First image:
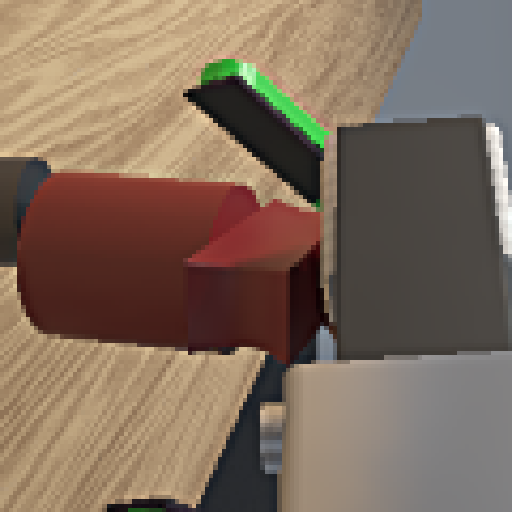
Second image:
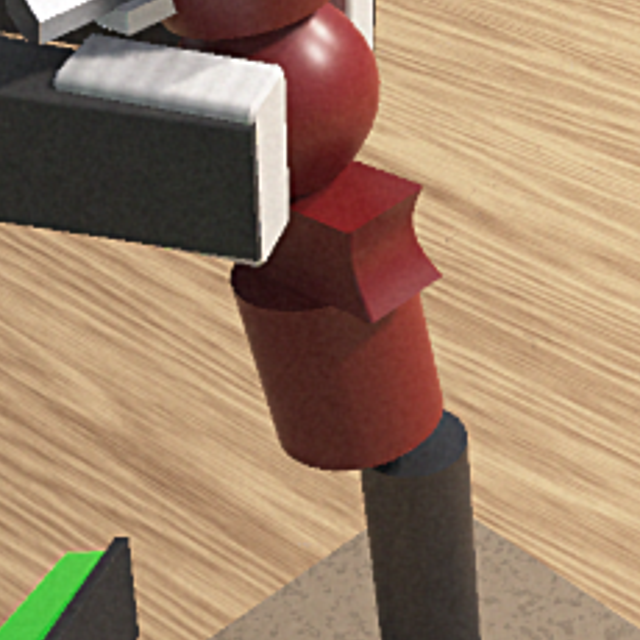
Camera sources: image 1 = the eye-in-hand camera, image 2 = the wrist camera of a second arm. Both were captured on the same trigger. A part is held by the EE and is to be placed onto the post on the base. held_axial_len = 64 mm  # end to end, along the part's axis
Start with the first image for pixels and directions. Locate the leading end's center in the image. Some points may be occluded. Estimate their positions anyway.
(59, 253)
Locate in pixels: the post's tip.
(38, 211)
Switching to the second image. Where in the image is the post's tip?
(412, 439)
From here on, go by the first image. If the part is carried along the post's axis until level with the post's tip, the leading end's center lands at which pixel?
(28, 253)
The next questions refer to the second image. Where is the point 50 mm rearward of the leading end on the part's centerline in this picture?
(255, 18)
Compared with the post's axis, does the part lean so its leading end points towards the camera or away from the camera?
towards
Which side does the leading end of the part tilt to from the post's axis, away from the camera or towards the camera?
towards
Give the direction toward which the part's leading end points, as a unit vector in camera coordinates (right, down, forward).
[0.15, 0.80, 0.58]
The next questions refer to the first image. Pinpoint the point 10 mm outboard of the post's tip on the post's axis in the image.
(119, 211)
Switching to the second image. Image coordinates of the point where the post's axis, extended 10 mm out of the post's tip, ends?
(406, 374)
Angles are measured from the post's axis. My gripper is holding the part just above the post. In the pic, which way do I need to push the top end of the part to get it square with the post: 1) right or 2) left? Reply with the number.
1
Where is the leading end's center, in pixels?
(361, 417)
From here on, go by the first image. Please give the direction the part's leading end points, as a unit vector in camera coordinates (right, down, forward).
[-0.97, -0.08, 0.21]
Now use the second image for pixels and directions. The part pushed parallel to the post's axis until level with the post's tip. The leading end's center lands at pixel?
(364, 442)
